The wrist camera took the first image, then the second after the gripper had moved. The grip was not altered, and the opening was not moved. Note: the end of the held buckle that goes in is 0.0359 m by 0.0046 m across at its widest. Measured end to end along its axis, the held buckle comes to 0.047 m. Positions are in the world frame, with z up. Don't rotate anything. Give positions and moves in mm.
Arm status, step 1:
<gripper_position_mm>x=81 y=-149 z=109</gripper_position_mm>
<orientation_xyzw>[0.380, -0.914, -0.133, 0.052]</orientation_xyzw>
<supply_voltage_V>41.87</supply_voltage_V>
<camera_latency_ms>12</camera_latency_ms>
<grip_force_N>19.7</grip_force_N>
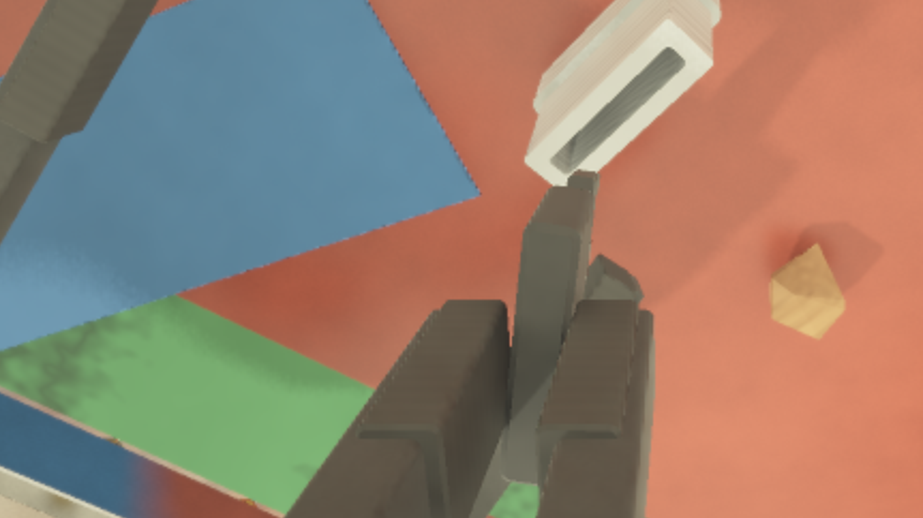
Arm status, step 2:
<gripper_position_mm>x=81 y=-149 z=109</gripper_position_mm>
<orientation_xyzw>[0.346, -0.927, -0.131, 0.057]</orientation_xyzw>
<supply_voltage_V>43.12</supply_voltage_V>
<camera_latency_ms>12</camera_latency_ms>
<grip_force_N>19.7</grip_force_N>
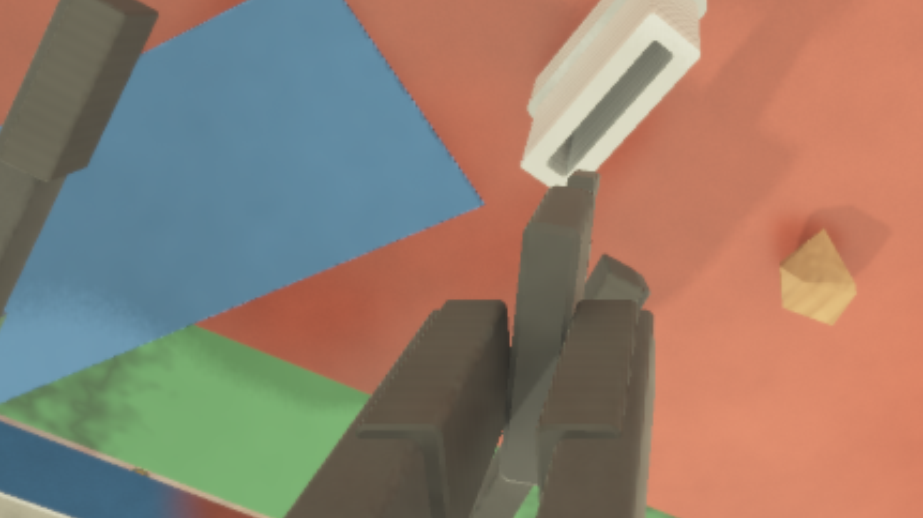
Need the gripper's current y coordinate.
-149 mm
